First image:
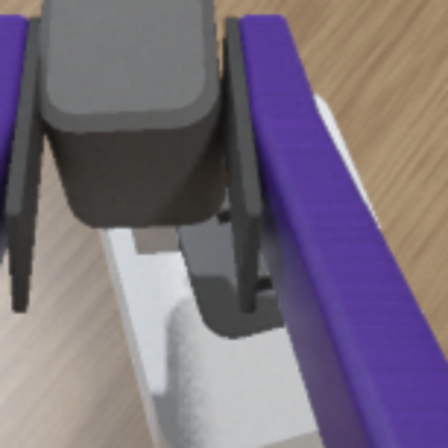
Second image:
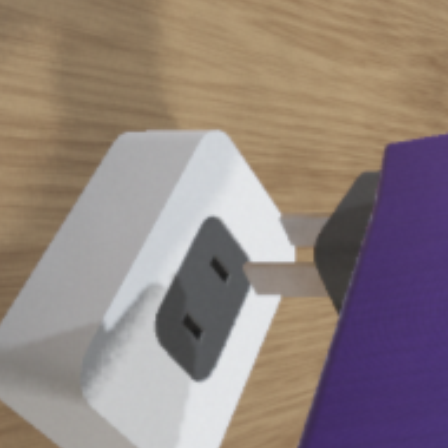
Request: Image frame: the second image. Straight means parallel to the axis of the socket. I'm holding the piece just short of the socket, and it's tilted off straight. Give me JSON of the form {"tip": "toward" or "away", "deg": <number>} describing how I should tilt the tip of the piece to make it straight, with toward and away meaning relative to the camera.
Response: {"tip": "toward", "deg": 4}
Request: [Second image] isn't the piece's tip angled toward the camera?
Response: no
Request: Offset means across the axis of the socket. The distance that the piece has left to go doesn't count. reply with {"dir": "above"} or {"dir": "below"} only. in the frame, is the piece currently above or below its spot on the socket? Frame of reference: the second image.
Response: {"dir": "above"}
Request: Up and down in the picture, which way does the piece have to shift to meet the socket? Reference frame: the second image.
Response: Down
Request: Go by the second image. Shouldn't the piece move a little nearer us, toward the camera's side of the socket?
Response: No
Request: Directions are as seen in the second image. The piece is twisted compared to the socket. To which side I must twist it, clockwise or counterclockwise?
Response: Counterclockwise
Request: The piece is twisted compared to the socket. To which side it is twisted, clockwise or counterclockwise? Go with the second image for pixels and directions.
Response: Clockwise
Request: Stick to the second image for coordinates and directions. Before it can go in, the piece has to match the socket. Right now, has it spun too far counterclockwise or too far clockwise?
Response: clockwise
